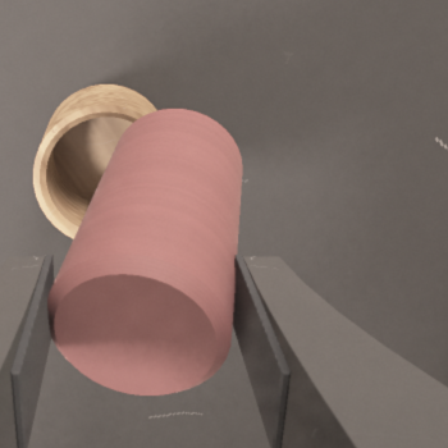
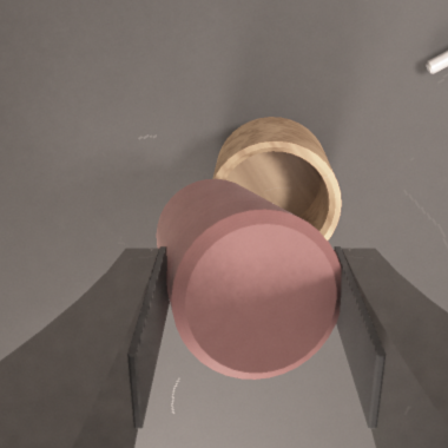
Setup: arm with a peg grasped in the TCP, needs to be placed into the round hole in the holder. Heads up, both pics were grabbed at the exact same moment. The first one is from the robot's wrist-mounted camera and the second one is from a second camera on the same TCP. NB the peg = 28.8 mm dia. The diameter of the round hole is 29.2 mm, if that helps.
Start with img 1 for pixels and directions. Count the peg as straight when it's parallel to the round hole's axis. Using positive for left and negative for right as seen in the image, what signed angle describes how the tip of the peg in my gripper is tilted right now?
-15°
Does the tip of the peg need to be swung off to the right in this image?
No.
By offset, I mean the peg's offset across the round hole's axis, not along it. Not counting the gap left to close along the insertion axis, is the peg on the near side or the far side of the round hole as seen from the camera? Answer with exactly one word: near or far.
near
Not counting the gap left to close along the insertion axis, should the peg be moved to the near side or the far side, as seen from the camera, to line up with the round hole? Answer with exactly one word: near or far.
far
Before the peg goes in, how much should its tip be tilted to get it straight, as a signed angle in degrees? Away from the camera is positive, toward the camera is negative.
+10°
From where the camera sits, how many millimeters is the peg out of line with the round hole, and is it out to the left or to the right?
16.6 mm, to the right
